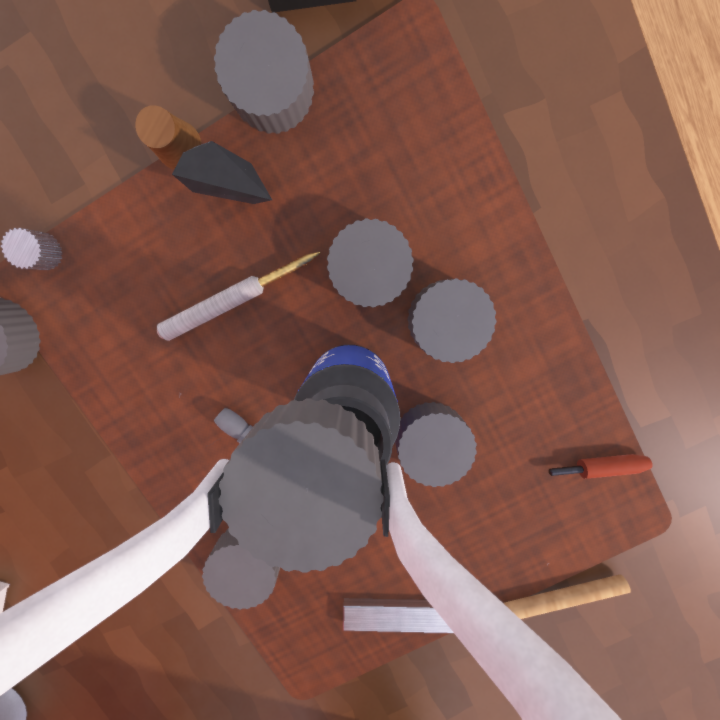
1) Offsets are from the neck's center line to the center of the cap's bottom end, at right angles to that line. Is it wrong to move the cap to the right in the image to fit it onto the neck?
No

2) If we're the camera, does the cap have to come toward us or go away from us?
toward us

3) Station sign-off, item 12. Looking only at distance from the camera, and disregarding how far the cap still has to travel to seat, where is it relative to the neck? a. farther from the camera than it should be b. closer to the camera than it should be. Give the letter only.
a
